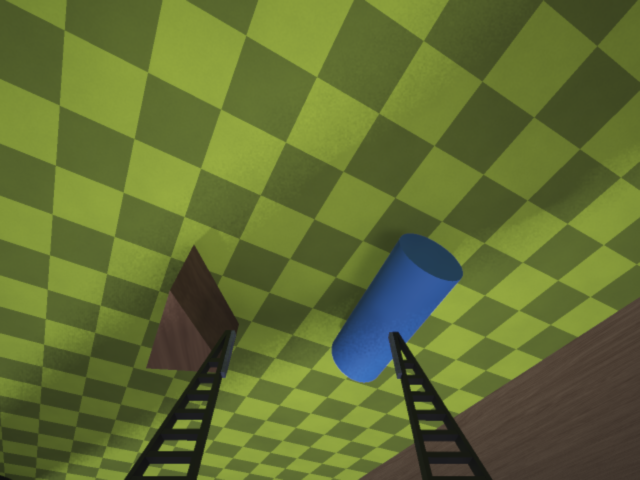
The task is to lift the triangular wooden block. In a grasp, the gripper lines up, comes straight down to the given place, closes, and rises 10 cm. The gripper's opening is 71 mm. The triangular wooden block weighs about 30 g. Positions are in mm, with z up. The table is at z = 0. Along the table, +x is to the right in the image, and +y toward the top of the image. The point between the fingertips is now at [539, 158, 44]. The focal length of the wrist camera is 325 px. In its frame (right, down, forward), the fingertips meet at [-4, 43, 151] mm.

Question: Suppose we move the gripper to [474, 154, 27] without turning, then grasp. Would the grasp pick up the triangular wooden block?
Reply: Yes
